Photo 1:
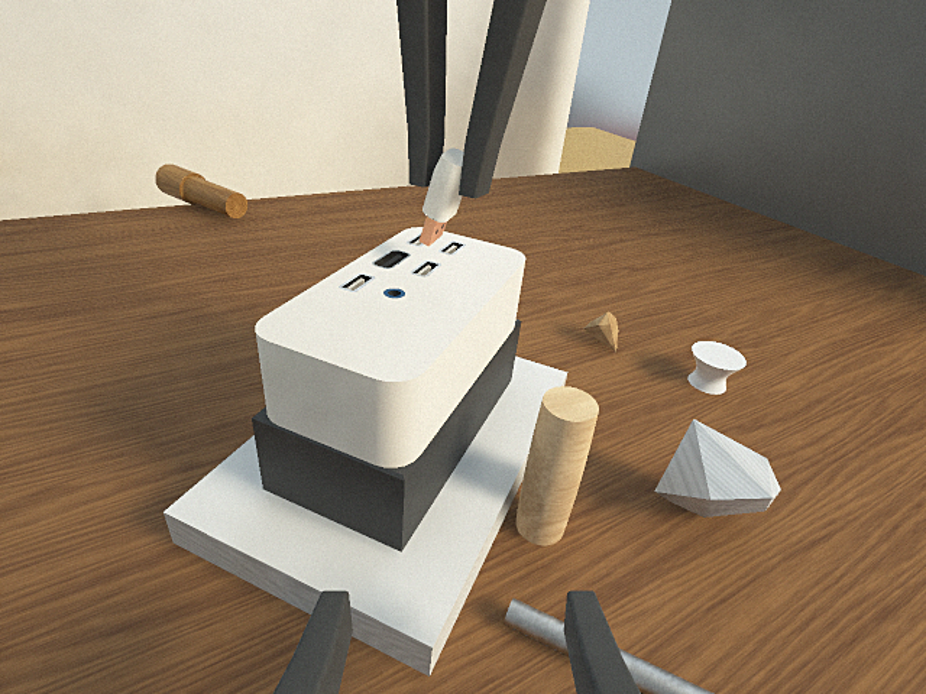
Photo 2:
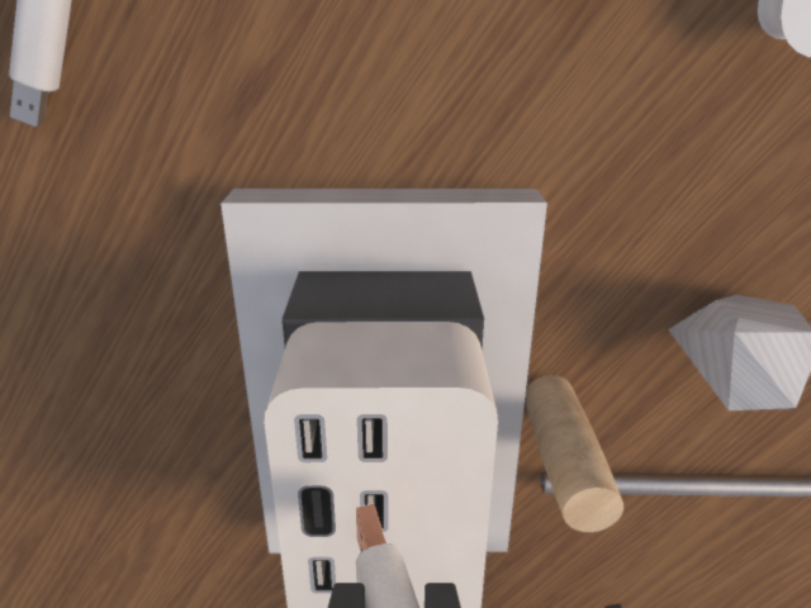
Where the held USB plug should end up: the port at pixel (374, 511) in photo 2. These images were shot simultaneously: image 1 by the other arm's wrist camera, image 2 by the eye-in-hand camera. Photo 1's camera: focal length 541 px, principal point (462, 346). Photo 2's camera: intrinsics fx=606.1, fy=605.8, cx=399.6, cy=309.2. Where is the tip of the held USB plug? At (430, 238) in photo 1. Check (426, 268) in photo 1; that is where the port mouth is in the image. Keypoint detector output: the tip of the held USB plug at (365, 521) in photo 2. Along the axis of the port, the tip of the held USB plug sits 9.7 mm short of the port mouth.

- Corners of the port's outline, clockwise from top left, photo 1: (412, 272), (427, 261), (439, 264), (424, 276)
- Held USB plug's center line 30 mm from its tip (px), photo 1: (453, 168)
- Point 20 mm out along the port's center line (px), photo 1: (428, 218)
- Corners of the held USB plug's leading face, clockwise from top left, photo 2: (355, 507), (373, 503), (374, 535), (356, 539)
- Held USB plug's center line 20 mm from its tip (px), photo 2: (386, 595)
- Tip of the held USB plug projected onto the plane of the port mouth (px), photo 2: (366, 492)
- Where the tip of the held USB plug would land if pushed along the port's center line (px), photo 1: (429, 261)
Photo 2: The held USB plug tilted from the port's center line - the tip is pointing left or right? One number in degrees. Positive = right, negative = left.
-16
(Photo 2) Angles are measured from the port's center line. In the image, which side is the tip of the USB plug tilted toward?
Left
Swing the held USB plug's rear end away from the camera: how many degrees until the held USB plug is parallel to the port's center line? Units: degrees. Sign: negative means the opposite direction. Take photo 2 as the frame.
-5
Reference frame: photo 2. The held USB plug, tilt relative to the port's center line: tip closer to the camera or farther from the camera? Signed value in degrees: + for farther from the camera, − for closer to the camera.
-5
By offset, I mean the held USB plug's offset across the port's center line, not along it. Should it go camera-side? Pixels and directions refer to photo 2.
No.
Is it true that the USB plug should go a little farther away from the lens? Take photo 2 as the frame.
Yes
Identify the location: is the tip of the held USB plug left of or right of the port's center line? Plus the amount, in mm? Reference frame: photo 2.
Left, 2.2 mm
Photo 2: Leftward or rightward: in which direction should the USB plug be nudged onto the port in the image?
Rightward
